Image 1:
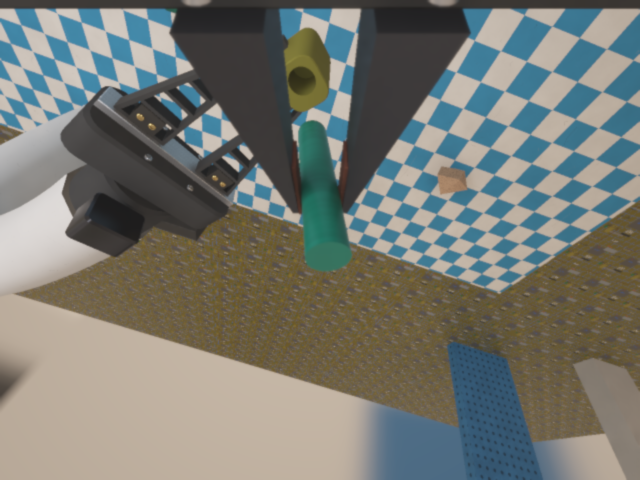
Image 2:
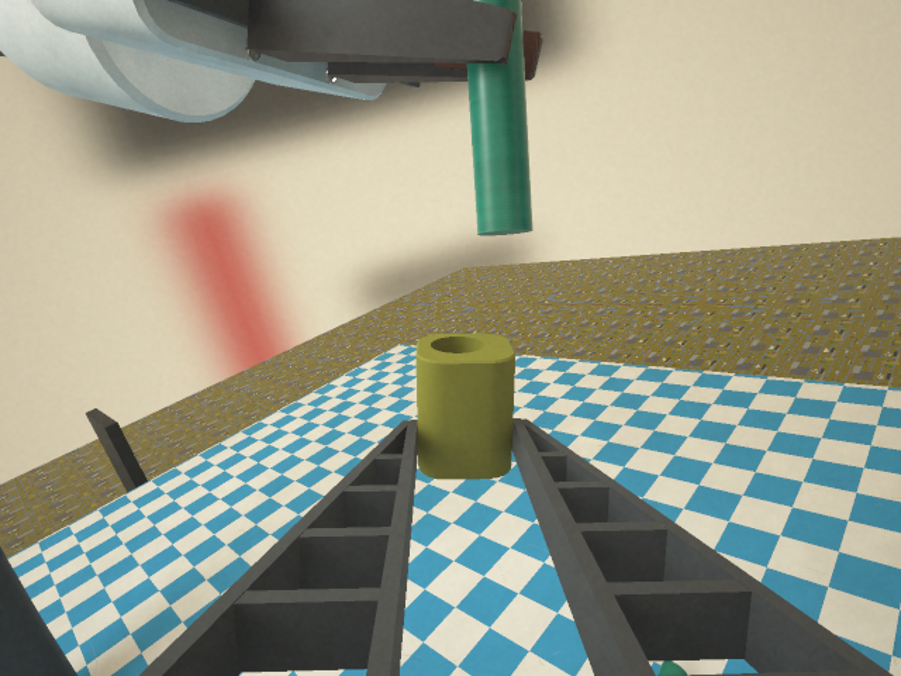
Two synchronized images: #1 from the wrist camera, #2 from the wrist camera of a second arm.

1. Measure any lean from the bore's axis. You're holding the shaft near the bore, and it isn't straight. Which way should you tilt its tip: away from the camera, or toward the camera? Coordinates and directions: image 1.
toward
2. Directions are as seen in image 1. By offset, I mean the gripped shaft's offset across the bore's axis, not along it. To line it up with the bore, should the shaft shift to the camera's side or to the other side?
the camera's side
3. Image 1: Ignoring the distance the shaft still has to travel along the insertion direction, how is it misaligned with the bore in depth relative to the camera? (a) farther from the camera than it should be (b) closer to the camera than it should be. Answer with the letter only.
a
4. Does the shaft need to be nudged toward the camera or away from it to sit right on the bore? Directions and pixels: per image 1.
Toward it
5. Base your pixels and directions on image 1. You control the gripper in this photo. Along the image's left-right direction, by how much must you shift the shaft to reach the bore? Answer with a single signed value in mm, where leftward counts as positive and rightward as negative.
+9.1 mm
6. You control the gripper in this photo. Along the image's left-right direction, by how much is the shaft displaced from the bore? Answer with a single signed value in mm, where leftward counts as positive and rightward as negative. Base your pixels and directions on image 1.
-9.1 mm
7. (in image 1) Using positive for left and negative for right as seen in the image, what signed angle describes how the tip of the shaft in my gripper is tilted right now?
6°
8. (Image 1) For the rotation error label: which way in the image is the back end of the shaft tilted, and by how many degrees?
Right, 6°
